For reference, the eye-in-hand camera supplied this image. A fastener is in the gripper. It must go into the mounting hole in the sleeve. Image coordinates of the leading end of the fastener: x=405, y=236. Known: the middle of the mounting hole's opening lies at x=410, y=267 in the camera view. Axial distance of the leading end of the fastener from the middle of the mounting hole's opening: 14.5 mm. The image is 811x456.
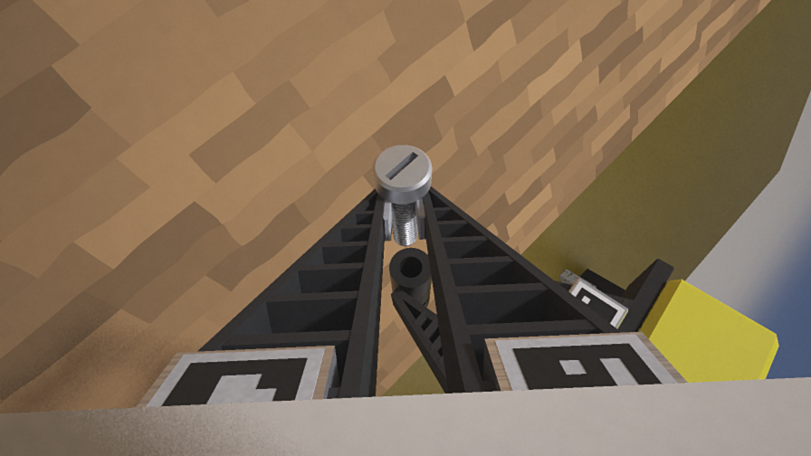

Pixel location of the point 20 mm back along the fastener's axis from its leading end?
x=403, y=202

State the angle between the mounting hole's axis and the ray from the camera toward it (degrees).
24

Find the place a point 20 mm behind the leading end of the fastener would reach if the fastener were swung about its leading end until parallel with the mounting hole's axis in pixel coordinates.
x=403, y=203

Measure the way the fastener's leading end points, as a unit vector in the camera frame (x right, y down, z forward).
[0.02, 0.51, 0.86]

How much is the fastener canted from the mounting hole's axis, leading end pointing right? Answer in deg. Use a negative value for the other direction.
0

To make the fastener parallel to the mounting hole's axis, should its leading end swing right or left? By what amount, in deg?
0 deg

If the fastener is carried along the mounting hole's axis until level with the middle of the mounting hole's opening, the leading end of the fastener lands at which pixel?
x=406, y=255

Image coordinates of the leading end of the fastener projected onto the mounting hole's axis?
x=410, y=248

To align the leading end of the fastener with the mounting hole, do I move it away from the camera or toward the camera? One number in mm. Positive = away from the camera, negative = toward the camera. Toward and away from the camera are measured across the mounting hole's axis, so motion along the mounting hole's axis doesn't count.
-4.7

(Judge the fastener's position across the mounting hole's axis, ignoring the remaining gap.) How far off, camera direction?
4.7 mm too far from the camera.

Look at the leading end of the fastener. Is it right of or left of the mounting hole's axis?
Left

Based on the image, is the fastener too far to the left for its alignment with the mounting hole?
Yes

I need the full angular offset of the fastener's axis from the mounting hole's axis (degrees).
1
